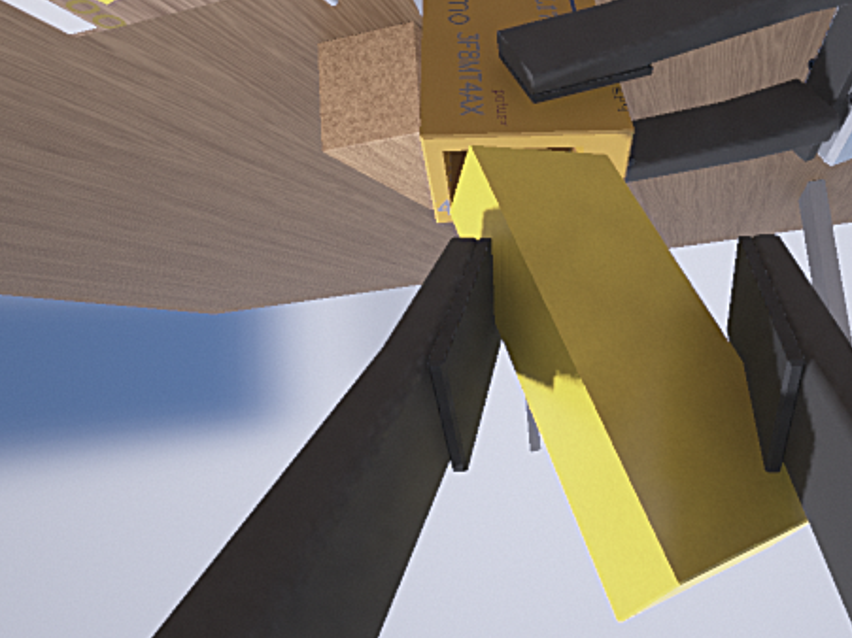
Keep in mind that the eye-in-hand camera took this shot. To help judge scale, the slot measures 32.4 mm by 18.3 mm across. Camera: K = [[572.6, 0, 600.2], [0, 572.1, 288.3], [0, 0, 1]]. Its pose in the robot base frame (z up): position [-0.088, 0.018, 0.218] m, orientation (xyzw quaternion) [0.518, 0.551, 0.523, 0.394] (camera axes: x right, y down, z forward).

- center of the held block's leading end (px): (529, 181)
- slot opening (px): (515, 178)
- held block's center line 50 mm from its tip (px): (637, 383)
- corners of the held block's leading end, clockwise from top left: (469, 143), (606, 153), (577, 211), (449, 210)
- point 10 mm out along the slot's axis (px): (518, 208)
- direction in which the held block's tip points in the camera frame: [-0.42, -0.76, 0.50]
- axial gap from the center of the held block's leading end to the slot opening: 15.9 mm
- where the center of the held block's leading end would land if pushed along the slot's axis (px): (523, 131)
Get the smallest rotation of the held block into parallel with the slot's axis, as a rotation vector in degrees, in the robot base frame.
[14, 0, 7]
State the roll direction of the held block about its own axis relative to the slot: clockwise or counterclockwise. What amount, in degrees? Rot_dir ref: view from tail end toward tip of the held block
clockwise, 19°
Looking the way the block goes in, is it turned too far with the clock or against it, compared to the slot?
With it
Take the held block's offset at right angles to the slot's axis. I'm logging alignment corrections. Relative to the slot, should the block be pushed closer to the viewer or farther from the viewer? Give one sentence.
It should be pushed farther from the viewer.
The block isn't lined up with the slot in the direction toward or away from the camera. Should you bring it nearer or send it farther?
Farther
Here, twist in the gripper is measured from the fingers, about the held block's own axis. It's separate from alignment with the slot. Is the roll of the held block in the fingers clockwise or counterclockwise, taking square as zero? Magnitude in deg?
clockwise, 27°
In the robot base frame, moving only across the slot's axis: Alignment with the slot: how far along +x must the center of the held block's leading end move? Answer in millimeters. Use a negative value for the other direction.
12.5
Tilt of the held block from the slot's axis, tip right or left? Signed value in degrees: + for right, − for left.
-15
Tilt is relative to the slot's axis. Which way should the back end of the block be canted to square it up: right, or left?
It should be canted left.
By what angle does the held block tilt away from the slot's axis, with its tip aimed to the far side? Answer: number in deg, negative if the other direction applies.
-1
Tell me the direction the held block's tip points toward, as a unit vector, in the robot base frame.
[0.43, -0.26, -0.86]
